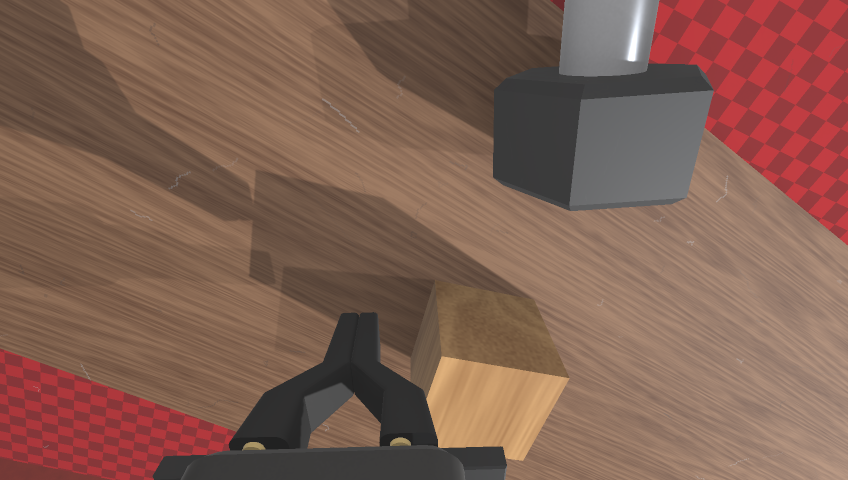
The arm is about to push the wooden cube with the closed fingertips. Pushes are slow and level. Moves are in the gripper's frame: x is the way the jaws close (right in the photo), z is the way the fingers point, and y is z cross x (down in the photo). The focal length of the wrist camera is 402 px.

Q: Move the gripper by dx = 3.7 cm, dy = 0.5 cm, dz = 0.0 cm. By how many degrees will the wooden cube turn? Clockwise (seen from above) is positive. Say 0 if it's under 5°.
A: 21
